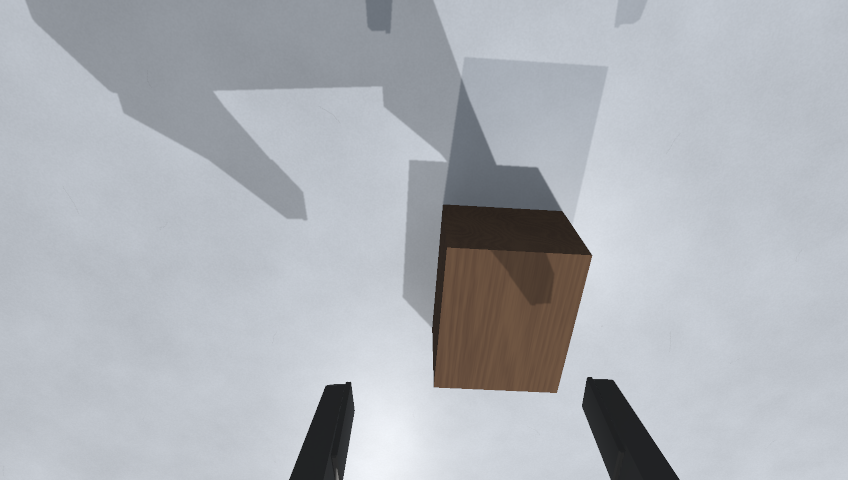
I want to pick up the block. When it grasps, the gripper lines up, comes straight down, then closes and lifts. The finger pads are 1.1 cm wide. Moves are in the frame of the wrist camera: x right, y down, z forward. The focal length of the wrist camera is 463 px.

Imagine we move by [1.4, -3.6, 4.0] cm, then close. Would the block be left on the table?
No

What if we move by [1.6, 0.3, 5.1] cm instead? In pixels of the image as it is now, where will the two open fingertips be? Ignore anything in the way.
[413, 358] and [578, 354]

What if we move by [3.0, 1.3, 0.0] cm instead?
[461, 441] and [692, 436]
